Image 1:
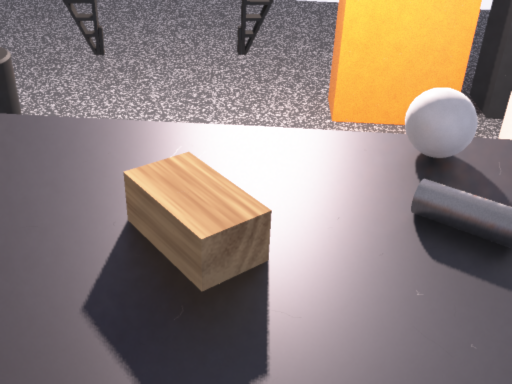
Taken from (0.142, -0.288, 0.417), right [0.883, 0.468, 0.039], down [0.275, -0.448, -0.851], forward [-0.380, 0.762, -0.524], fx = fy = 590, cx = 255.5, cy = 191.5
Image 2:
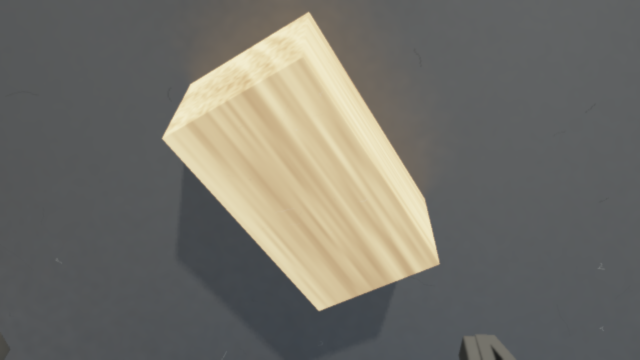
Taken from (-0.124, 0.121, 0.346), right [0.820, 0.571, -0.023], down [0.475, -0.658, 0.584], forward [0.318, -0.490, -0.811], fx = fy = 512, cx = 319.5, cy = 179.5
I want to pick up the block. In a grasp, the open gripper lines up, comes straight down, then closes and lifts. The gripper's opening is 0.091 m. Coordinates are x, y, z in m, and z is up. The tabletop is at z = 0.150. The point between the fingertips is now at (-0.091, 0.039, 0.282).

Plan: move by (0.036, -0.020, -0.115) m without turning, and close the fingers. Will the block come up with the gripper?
Yes
